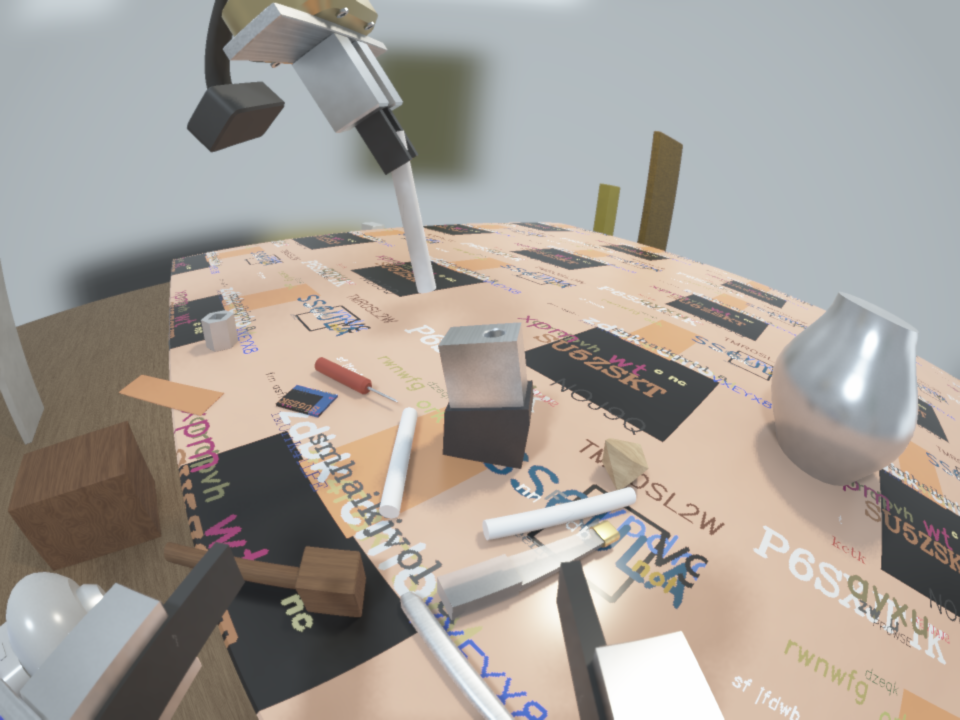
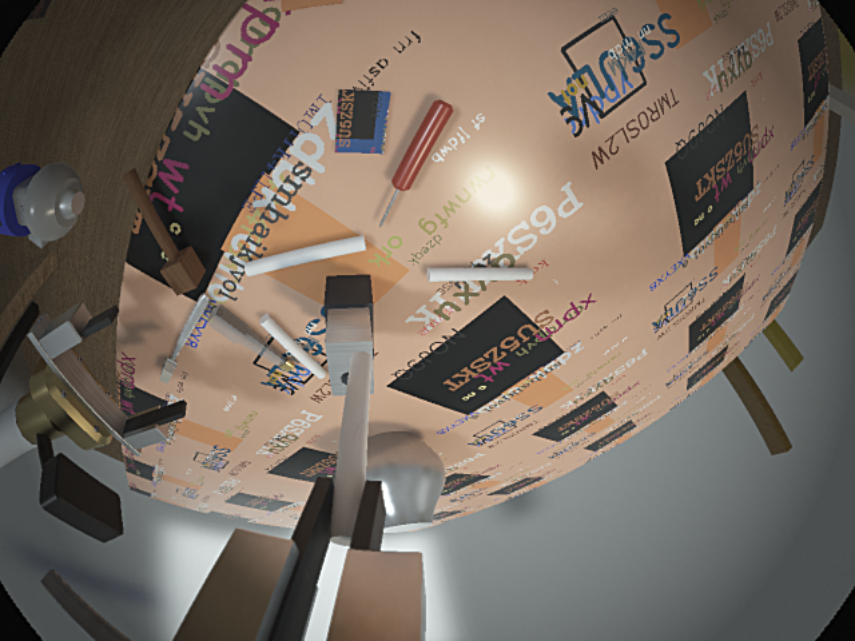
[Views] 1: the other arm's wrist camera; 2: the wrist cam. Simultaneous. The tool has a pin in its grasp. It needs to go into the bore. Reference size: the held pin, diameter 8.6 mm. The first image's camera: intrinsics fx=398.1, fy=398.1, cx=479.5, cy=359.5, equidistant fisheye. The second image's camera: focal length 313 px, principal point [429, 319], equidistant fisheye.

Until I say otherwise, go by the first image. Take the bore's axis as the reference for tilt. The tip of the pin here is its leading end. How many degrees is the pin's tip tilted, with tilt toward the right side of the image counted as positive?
1.7°
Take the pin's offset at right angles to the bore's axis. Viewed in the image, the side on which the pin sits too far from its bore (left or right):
Left
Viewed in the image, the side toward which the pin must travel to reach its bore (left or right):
Right
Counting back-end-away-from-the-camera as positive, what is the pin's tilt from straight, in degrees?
-6.8 degrees
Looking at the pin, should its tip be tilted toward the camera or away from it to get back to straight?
toward
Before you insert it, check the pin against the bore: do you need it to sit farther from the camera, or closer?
Closer
